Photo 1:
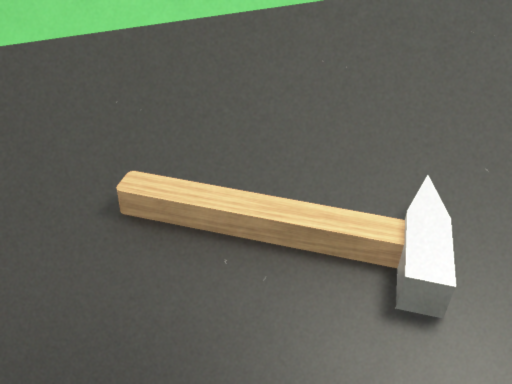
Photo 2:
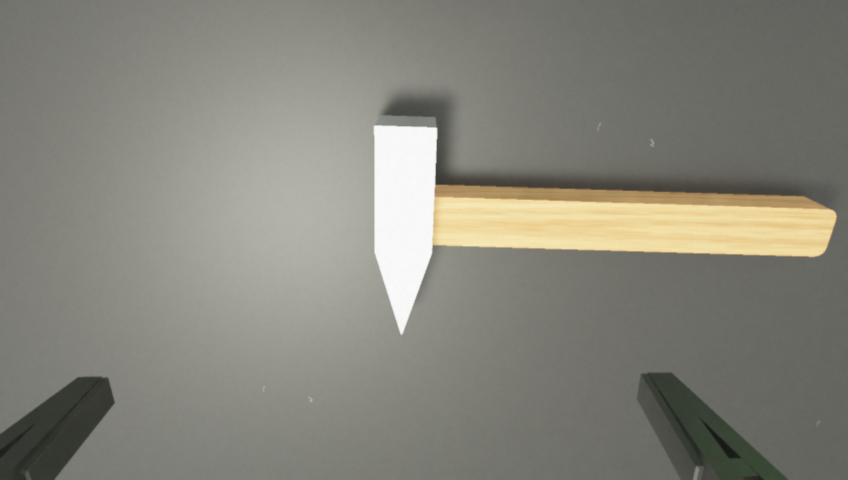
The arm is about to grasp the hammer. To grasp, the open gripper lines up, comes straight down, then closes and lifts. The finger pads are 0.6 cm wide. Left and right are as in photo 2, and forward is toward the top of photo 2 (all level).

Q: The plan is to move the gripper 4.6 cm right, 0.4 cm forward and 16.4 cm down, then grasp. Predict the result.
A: A finger hits the hammer on the way in.
